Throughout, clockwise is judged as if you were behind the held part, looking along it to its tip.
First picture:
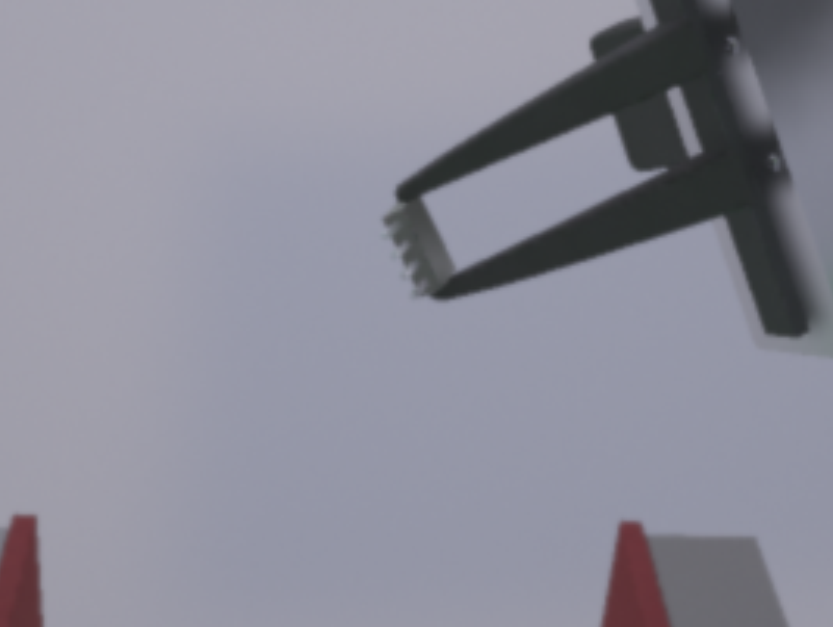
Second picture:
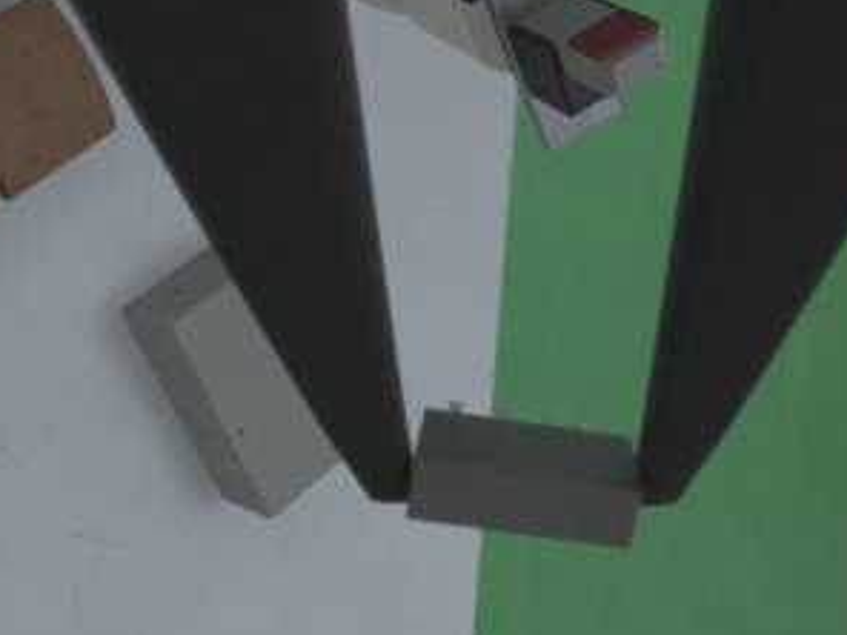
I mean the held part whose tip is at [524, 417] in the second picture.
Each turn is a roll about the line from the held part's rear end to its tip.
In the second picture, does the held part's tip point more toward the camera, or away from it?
Away
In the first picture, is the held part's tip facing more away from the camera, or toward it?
Toward
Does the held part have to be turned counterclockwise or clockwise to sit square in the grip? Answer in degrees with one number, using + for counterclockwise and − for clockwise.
7.9
